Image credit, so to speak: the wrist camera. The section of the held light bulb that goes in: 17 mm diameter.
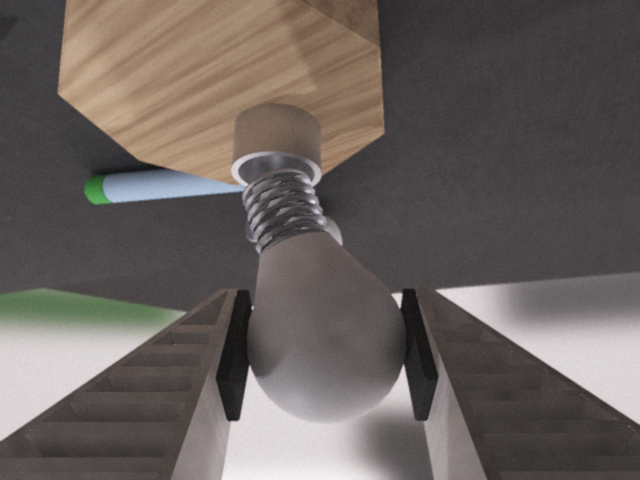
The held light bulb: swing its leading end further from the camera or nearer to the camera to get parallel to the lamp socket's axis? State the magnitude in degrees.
Nearer, 8 deg
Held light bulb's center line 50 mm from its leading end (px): [350, 407]
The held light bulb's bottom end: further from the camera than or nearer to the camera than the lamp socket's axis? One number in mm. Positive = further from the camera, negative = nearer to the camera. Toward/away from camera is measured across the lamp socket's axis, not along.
-0.4
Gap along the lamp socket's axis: 3.9 mm
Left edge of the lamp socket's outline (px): [238, 172]
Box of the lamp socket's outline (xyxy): [238, 155, 314, 191]
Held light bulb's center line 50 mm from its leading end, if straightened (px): [268, 421]
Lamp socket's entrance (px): [276, 174]
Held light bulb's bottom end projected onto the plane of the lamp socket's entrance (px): [276, 174]
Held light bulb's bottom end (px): [276, 188]
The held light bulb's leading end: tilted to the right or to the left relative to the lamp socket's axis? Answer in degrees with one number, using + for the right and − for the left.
-17
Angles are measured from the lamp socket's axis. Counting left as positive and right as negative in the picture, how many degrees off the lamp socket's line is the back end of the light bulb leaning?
-17°
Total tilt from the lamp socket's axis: 19 deg
